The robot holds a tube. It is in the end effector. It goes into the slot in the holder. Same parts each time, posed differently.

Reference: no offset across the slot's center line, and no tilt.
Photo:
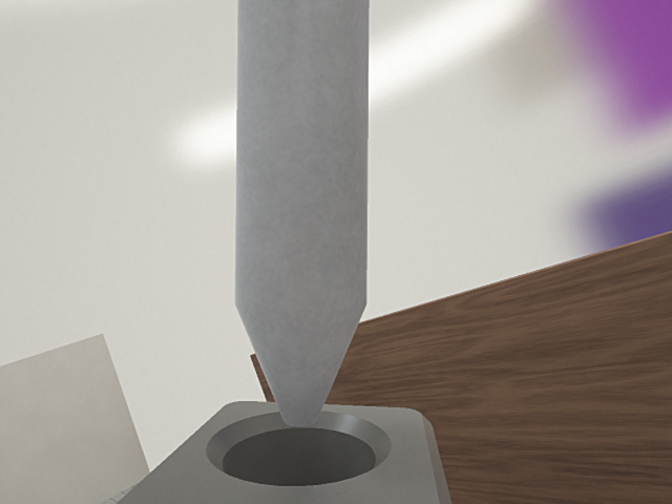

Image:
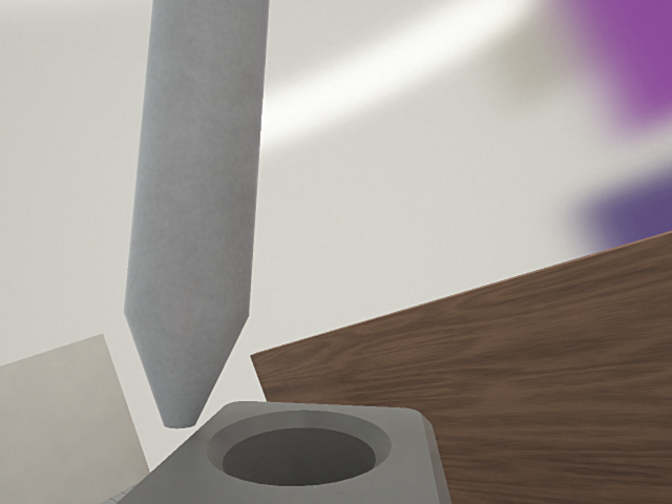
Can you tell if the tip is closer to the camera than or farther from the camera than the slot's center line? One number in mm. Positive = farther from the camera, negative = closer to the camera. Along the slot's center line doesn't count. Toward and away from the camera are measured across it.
8
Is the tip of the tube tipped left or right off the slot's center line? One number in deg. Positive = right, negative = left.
-3

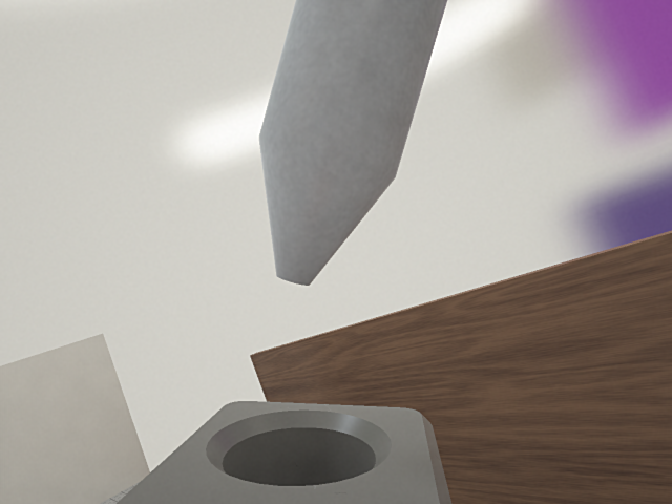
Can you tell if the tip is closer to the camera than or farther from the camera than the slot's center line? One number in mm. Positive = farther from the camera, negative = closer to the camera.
-3
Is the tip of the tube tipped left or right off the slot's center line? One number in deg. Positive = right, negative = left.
-15
